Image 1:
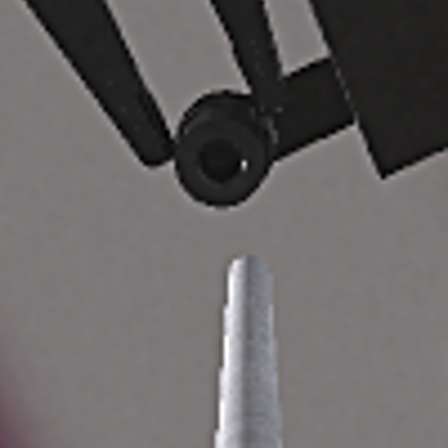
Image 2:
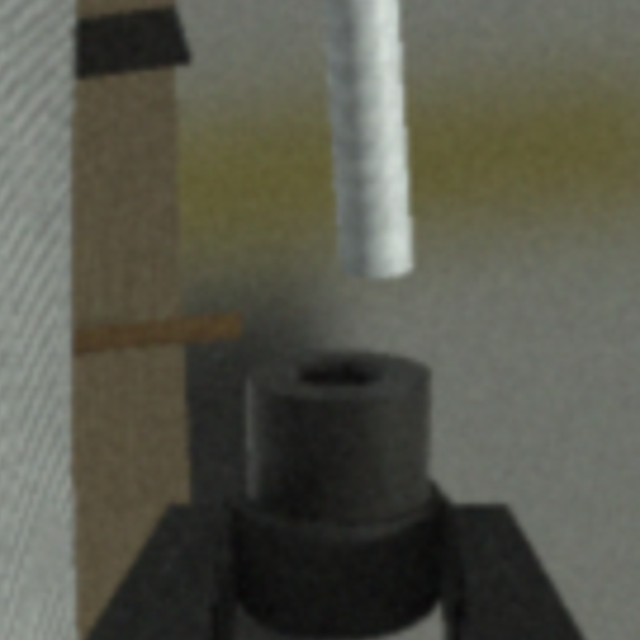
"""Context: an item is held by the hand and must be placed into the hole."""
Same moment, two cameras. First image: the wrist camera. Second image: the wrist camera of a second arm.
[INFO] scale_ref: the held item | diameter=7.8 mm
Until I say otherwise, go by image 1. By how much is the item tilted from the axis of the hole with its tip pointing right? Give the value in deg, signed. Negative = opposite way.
-1
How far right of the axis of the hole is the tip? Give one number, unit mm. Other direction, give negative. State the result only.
8.9
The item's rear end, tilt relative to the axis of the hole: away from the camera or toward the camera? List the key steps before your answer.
If it were straight, the item would be seen about 19° from end-on
It's seen about 14° from end-on
Its rear end leans 19 - 14 = 5° toward the camera, so its tip points away from the camera
Answer: toward
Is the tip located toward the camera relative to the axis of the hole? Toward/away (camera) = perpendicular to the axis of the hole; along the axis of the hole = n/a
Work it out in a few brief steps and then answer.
Image 1: tip at [249, 275], hole at [220, 163]
Image 2: tip at [376, 268], hole at [339, 372]
Let g be the gap along the axis, d the offset away from image 1's camera, and s the offset to the right in image 1
s ≈ 8.9 mm
In image 1 it looks 19.8 mm out along the axis: 0.24 g + 0.97 d - 0.08 s = 19.8
In image 2 it looks 11.7 mm out along the axis: 0.96 g + 0.22 d + 0.15 s = 11.7
Solving: g = 6.3 mm, d = 19.6 mm
Answer: no
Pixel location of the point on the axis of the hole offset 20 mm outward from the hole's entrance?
[214, 189]
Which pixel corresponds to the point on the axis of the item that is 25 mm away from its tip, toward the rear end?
[249, 309]
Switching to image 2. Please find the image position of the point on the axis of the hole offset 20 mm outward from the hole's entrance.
[339, 165]
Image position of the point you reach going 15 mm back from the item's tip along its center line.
[368, 136]
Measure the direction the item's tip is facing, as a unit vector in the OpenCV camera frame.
[0.06, 0.93, 0.37]
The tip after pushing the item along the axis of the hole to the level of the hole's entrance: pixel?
[375, 323]
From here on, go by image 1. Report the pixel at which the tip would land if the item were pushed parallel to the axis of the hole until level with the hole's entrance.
[250, 265]
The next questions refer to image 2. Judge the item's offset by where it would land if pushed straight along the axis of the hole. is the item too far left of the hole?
no
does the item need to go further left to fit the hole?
yes
